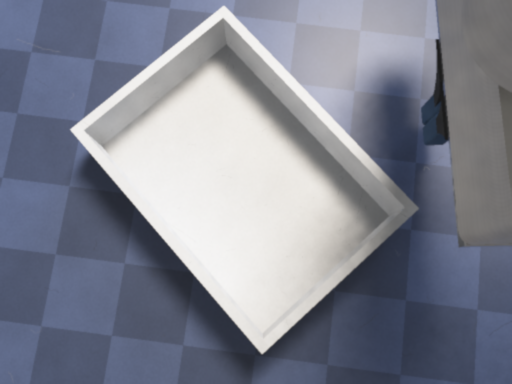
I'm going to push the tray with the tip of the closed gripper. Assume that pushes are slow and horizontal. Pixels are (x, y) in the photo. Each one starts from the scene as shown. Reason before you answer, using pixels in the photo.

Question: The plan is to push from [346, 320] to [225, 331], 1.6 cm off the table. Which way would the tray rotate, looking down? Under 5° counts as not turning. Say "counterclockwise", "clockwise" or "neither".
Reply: Center of mass: [243, 177]
Looking along the push, its line passes 6.6 cm left of the center of mass.
Pushing on the left turns it clockwise.
Answer: clockwise

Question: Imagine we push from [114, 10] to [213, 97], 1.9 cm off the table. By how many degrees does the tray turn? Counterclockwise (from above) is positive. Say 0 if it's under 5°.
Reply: Center of mass: [243, 177]
Looking along the push, its line passes 1.7 cm left of the center of mass.
Pushing on the left turns it clockwise.
Answer: -7

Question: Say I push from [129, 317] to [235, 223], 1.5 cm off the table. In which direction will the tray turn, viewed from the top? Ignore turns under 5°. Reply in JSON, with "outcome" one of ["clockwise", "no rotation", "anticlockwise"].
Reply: Center of mass: [243, 177]
Looking along the push, its line passes 1.4 cm right of the center of mass.
Pushing on the right turns it counterclockwise.
Answer: {"outcome": "anticlockwise"}

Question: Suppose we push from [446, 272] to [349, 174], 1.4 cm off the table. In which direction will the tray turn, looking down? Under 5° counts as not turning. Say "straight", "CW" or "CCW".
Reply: Center of mass: [243, 177]
Looking along the push, its line passes 3.5 cm right of the center of mass.
Pushing on the right turns it counterclockwise.
Answer: CCW

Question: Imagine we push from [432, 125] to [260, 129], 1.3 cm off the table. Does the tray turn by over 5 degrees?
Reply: Center of mass: [243, 177]
Looking along the push, its line passes 2.2 cm right of the center of mass.
Pushing on the right turns it counterclockwise.
Answer: Yes
